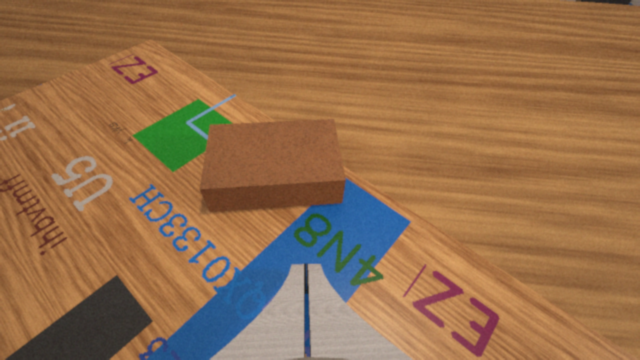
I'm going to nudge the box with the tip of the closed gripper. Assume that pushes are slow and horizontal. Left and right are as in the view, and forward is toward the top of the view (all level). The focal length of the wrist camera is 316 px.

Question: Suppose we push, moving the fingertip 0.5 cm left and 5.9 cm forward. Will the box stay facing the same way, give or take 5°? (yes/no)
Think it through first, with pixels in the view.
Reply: The push goes from (306, 267) to (300, 170).
In the view, it goes mostly up.
The center of mass is at (275, 163).
The push's line passes right of the center of mass.
Pushing up, right of the center of mass, turns it counterclockwise.
Answer: no

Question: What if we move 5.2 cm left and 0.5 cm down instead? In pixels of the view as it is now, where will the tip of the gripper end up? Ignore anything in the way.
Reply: (198, 270)

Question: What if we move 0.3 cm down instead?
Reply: (306, 270)
